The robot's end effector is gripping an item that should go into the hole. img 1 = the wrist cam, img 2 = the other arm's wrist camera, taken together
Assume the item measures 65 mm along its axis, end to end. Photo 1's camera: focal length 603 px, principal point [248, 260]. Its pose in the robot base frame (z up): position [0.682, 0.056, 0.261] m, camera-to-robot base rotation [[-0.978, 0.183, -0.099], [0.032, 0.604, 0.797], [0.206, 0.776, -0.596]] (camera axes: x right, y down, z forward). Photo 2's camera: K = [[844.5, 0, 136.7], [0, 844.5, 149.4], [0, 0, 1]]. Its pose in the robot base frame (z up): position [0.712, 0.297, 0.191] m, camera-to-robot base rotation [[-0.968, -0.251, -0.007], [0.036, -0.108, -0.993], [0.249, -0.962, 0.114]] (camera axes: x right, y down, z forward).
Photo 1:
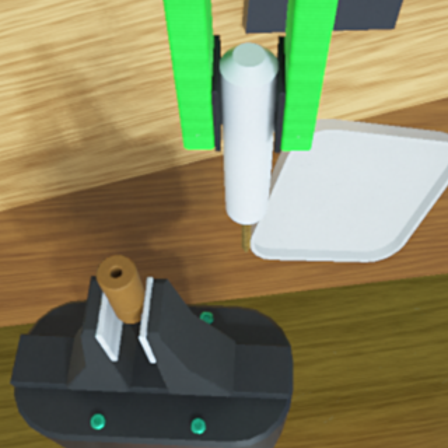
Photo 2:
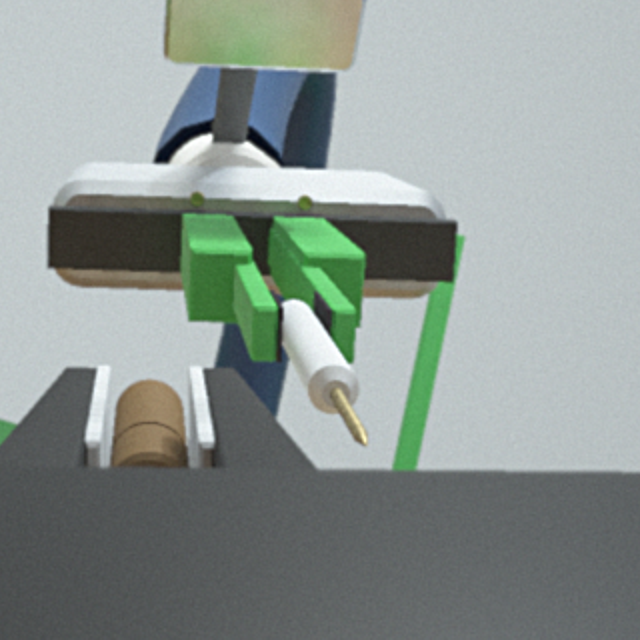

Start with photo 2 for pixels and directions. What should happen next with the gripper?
Shift the item 28 mm left and 15 mm towards the camera. Then push it straight in.
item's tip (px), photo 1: [246, 252]
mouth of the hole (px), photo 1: [116, 272]
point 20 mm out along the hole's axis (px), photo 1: [98, 233]
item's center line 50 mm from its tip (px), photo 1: [248, 120]
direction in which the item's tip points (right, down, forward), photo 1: [-0.01, 0.43, 0.90]
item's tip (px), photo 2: [366, 446]
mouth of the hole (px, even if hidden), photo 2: [149, 411]
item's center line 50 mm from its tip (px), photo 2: [303, 338]
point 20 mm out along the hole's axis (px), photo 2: [149, 363]
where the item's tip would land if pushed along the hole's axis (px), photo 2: [370, 452]
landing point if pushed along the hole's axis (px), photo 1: [246, 256]
